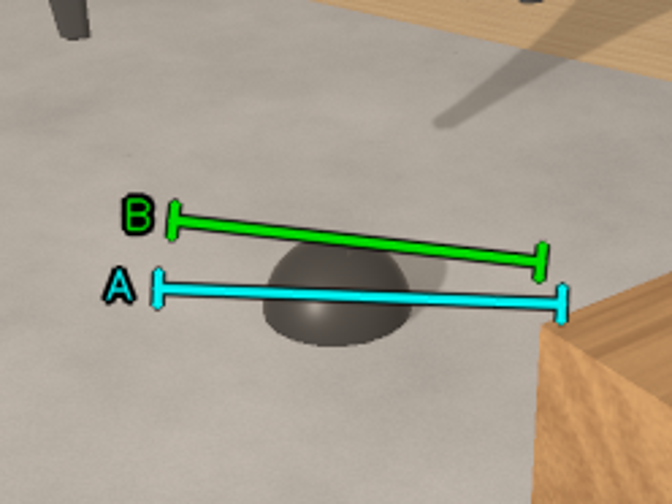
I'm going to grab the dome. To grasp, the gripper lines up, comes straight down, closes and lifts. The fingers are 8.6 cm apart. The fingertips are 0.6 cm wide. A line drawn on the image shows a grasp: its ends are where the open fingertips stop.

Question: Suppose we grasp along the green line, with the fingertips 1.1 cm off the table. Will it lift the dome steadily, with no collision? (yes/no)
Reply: no
